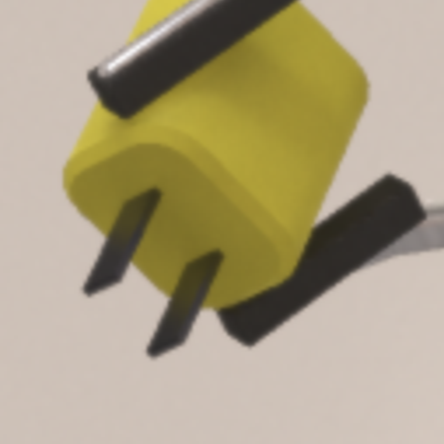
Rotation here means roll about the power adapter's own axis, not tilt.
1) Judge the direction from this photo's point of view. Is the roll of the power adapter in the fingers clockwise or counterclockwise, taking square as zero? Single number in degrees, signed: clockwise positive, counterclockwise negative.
-17
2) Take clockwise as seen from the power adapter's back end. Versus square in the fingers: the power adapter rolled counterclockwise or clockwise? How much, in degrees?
clockwise, 17°
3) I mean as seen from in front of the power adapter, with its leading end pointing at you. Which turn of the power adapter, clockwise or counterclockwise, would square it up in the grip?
clockwise
